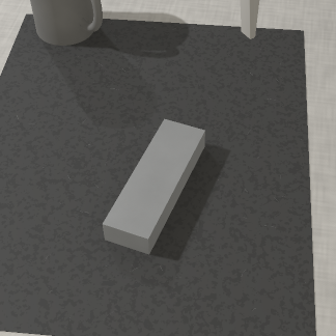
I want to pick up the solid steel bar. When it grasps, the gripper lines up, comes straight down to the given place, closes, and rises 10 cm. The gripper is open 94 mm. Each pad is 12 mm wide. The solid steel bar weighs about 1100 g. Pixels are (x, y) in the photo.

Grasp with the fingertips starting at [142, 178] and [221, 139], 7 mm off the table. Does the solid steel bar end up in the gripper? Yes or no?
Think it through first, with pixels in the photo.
Way in: a finger hits the solid steel bar at [139, 164].
Answer: No
